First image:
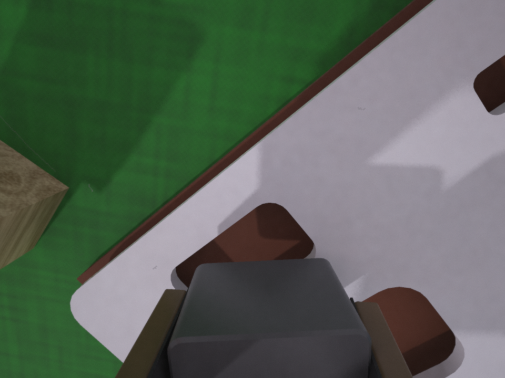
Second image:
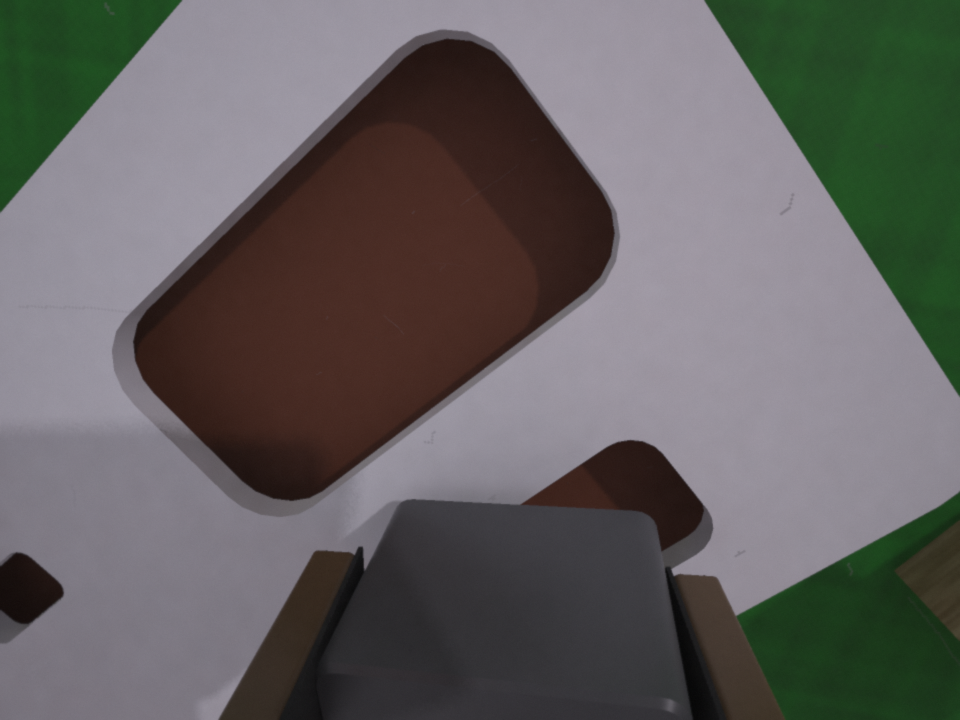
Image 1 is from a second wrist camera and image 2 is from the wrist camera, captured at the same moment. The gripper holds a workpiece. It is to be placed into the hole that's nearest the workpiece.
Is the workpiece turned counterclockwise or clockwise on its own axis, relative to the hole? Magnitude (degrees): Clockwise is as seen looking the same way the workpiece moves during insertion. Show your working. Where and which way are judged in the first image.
Across its leading end, its midline runs from (199,291) to (328,285)
Matched to the hole, that would run from (215,323) to (315,250)
So it's rolled about 37° clockwise
Answer: 37 deg clockwise

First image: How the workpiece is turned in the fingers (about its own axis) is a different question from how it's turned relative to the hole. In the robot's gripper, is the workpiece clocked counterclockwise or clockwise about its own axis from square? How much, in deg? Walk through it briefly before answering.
Across its leading end, its midline runs from (199,291) to (328,285)
Square in the fingers, that would run from (199,287) to (328,289)
So it's rolled about 4° counterclockwise
Answer: 4 deg counterclockwise

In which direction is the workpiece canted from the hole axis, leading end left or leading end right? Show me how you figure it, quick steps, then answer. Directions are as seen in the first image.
Leading end at (263,288)
20 mm back along its center line: (268,340)
If it were straight, that would be at (259,345)
The difference has a component of 7.3 px right
At about 4.63 px/mm, that's 7.3 / 4.63 = 1.6 mm
Its rear end leans asin(1.6 / 20) = 5° that way, so its leading end points left
Answer: left

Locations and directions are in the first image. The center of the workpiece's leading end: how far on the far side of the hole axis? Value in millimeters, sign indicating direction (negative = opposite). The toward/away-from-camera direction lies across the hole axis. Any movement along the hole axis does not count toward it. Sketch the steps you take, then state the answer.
The first image: leading end at (263,288), hole at (240,266)
The second image: leading end at (522,551), hole at (567,555)
Let g be the gap along the axis, d the offset away from the first image's camera, and s the offset to the right in the first image
s ≈ 7.5 mm
In the first image it looks 4.5 mm out along the axis: 0.55 g + 0.83 d - 0.06 s = 4.5
In the second image it looks -0.9 mm out along the axis: 0.6 g - 0.77 d - 0.2 s = -0.9
Solving: g = 4.7 mm, d = 2.9 mm
Answer: 2.9

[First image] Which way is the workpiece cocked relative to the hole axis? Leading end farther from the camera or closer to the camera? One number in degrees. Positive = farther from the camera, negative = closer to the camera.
5
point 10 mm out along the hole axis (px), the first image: (236,287)
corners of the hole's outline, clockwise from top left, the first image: (162,276), (273,194), (324,254), (212,326)
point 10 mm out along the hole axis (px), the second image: (572,600)
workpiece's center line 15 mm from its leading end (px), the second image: (510,634)
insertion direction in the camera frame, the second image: [0.07, -0.30, 0.95]
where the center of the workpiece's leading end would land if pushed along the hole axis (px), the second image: (522,532)
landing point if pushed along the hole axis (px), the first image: (264,278)

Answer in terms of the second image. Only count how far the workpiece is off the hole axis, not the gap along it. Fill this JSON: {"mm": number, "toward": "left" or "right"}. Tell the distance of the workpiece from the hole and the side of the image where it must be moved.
{"mm": 6.8, "toward": "right"}

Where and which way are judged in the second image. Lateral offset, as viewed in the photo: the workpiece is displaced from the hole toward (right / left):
Left
